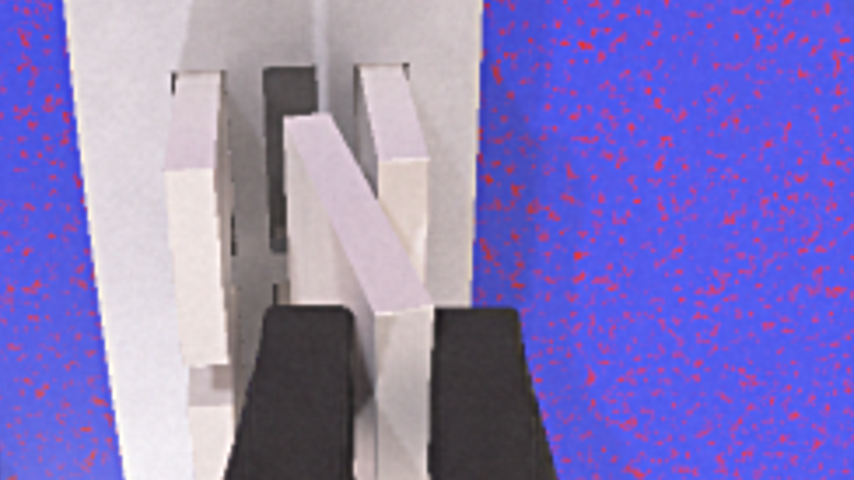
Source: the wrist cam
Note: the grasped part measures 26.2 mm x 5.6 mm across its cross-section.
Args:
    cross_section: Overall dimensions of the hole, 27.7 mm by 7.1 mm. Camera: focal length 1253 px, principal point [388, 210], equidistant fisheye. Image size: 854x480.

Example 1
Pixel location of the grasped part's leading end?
[308, 210]
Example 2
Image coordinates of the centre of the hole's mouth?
[292, 163]
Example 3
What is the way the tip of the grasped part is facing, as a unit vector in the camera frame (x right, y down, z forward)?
[-0.26, -0.46, 0.85]
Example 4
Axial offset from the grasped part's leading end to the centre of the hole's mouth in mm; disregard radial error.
12 mm
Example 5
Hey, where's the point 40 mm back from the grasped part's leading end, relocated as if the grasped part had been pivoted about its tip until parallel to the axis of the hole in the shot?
[326, 406]
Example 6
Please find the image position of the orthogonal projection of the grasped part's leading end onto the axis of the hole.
[295, 205]
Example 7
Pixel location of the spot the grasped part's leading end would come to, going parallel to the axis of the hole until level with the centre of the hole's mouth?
[304, 168]
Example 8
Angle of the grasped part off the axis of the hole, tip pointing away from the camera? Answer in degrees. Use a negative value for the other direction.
0
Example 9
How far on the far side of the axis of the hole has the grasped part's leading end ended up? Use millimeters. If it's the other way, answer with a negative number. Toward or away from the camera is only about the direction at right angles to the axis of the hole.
1
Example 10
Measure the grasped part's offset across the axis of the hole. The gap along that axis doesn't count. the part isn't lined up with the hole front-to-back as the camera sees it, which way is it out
back, away from the camera
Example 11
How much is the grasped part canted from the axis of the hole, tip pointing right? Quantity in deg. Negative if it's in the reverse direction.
-9
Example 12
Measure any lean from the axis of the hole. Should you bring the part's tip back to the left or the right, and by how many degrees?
The right, 9°
